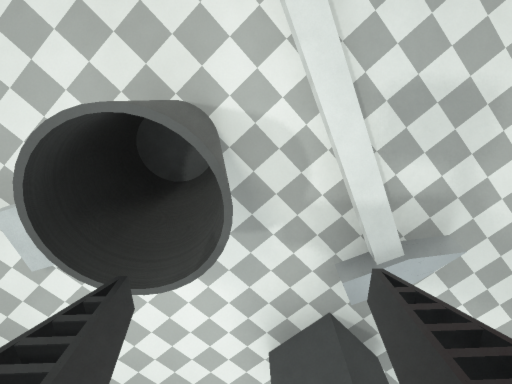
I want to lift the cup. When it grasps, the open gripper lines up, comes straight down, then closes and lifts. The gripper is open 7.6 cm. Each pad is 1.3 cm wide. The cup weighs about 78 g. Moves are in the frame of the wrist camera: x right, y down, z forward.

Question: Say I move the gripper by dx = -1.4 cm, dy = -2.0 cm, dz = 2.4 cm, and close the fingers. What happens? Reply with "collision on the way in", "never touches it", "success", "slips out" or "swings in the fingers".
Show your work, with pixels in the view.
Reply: Open fingertips: [119, 223] and [312, 218]
Their height above the table: 10.3 cm
Way in: clear.
Between the pads: nothing. They close 0.2 cm short of it.
Answer: never touches it

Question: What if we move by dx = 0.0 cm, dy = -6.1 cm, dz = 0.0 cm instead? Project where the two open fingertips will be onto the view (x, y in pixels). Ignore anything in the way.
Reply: [131, 99] and [369, 95]

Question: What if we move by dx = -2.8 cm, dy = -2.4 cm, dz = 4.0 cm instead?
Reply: [102, 210] and [274, 206]

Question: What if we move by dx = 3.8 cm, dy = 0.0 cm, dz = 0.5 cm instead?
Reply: [251, 287] and [476, 280]
